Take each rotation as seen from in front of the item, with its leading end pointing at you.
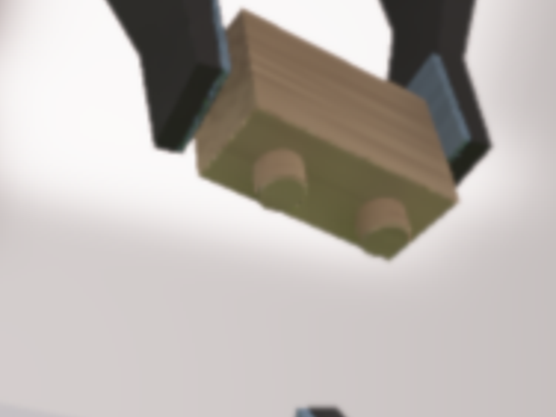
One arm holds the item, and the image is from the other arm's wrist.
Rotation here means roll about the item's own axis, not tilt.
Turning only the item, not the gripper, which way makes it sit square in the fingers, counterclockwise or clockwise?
Counterclockwise

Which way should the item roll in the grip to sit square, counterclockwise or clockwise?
Counterclockwise
